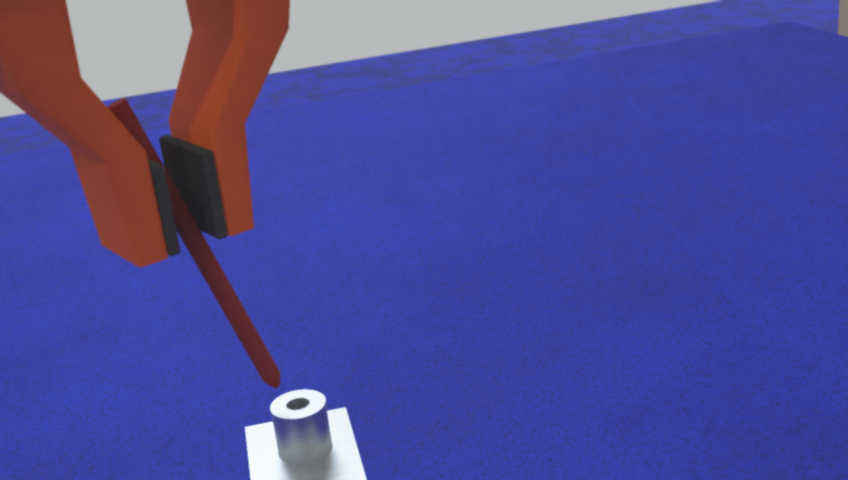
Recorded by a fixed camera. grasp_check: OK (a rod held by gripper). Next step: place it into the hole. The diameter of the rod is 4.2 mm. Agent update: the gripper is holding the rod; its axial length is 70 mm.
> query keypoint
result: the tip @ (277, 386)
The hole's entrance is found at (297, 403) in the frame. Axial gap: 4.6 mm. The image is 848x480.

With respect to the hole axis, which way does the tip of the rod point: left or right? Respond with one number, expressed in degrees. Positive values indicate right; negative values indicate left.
17

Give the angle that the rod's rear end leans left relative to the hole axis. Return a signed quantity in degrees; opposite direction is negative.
17
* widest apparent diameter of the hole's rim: 24 px
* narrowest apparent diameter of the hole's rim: 12 px
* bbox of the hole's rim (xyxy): [285, 397, 310, 410]
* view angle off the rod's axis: 63°
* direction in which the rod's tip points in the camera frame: [0.39, 0.83, 0.40]
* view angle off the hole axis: 60°
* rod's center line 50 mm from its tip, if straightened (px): (239, 170)
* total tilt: 17°
